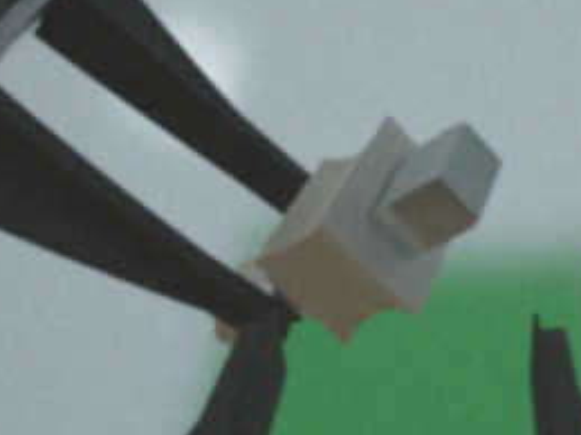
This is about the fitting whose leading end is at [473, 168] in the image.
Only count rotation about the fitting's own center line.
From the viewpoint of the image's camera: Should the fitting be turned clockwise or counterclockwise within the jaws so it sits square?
Counterclockwise

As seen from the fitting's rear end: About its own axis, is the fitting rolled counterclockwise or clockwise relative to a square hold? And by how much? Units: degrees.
Counterclockwise, 10°

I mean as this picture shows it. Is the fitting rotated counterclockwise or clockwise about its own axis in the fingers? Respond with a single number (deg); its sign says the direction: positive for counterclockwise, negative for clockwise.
-10

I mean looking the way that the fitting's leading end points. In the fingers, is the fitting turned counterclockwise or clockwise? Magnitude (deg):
Counterclockwise, 10°
